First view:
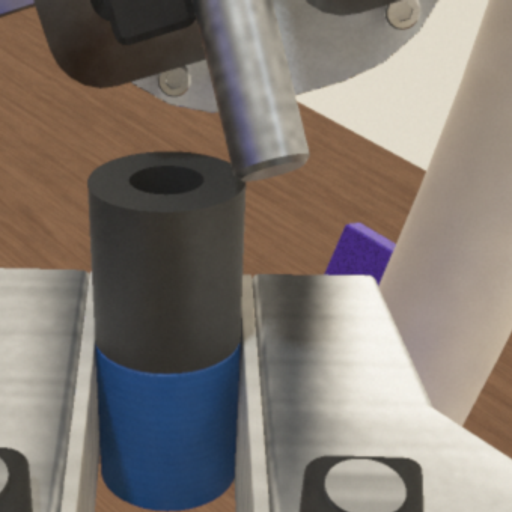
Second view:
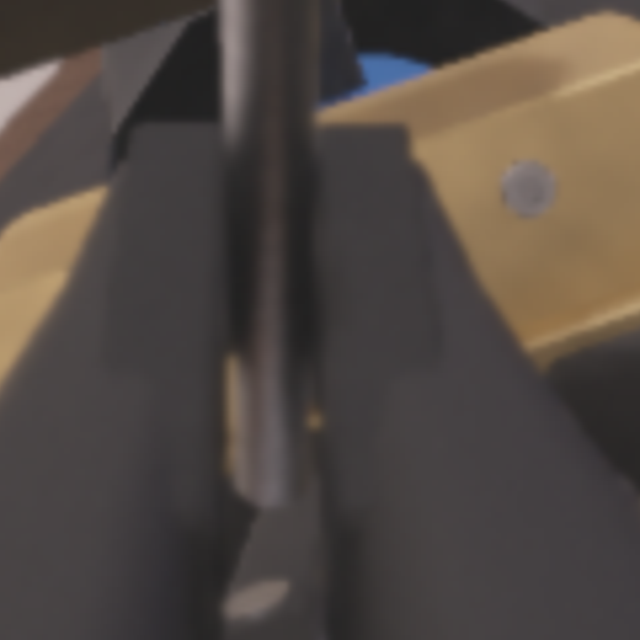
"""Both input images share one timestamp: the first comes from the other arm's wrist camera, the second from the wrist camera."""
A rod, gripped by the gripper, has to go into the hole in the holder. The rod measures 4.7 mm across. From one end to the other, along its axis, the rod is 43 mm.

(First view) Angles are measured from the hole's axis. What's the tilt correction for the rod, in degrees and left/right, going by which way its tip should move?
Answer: 15° left
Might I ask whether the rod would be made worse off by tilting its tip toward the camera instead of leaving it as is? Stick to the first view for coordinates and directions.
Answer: Yes
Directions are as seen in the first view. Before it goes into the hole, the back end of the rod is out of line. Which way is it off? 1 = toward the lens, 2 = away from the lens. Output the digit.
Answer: 2
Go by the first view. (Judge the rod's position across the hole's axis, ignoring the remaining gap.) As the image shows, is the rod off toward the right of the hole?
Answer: Yes
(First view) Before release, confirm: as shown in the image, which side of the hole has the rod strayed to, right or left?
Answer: Right
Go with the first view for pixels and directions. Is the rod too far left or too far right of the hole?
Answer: right
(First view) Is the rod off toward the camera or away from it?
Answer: toward
